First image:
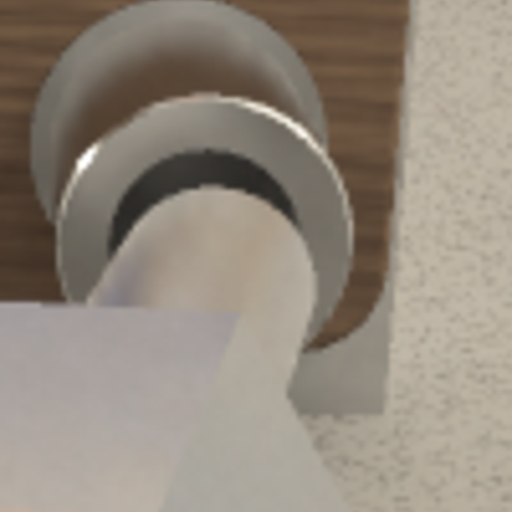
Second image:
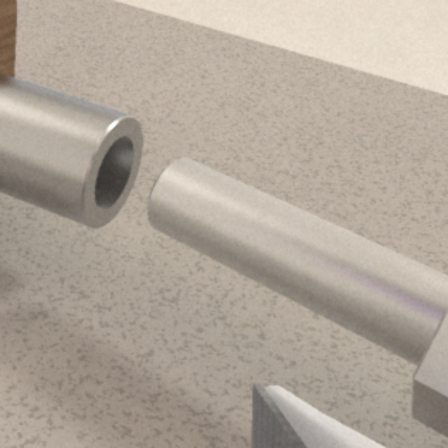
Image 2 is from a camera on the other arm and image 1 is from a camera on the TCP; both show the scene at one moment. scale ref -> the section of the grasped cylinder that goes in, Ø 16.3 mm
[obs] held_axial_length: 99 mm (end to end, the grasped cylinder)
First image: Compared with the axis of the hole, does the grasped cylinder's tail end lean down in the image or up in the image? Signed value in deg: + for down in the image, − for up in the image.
0
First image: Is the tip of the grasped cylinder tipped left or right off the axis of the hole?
Right
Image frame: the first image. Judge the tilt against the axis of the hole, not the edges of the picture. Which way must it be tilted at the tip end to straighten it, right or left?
left
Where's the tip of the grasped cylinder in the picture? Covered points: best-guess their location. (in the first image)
(215, 284)
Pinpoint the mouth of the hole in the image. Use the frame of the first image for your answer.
(204, 245)
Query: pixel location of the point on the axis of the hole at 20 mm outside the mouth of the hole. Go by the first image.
(220, 305)
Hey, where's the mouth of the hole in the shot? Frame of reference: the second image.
(114, 173)
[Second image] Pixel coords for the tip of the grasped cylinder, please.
(169, 192)
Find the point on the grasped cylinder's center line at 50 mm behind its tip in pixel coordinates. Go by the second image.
(390, 300)
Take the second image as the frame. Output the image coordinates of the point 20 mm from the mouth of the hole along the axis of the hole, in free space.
(198, 203)
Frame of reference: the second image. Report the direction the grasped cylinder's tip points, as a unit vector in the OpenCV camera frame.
[-0.74, -0.41, 0.54]
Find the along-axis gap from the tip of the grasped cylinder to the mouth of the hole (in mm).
13.1 mm
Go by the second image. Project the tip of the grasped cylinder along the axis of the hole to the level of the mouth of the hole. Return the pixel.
(114, 173)
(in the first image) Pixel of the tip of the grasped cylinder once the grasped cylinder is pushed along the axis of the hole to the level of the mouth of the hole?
(205, 245)
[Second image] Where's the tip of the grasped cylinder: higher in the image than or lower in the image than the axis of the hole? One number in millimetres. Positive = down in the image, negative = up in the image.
0.0
